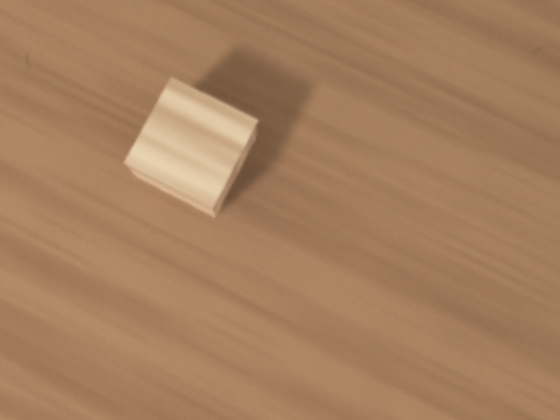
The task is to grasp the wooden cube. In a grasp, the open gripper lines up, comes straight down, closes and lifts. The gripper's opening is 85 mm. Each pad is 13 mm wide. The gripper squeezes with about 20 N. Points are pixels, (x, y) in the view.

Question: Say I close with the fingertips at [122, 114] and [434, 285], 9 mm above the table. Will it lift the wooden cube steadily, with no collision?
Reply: Yes
